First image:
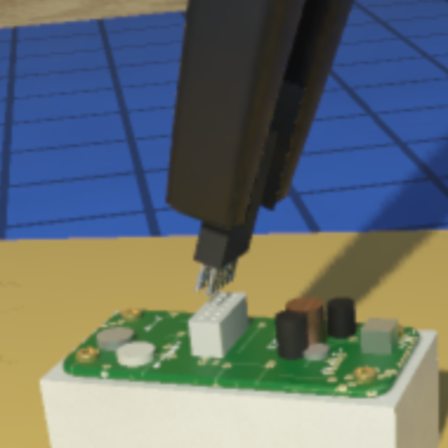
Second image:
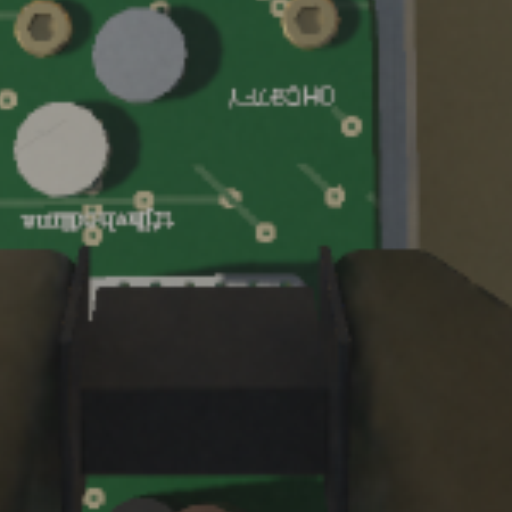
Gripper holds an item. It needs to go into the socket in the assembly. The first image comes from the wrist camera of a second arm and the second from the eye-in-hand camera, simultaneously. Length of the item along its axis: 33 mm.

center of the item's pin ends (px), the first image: [214, 286]
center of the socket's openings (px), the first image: [218, 307]
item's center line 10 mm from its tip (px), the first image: [224, 240]
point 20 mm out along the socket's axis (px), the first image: [208, 213]
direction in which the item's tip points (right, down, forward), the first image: [-0.26, 0.85, 0.46]
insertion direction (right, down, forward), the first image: [0.06, 0.87, 0.49]
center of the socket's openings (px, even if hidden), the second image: [192, 318]
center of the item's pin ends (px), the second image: [204, 303]
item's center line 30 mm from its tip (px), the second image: [204, 417]
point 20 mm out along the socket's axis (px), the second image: [157, 308]
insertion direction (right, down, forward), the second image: [0.12, 0.08, 0.99]
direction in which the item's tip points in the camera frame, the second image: [0.00, -0.21, 0.98]
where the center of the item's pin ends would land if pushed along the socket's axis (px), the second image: [210, 305]
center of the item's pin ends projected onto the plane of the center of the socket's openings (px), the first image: [215, 304]
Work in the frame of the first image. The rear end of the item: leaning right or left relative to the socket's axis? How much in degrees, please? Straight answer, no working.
right, 18°
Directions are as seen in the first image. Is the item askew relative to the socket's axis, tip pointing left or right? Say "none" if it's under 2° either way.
left
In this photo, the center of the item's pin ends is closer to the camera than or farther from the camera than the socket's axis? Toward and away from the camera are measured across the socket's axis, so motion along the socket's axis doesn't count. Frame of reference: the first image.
farther
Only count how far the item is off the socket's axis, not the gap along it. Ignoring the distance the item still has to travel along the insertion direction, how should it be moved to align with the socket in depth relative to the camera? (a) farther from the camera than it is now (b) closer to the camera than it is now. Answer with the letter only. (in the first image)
b
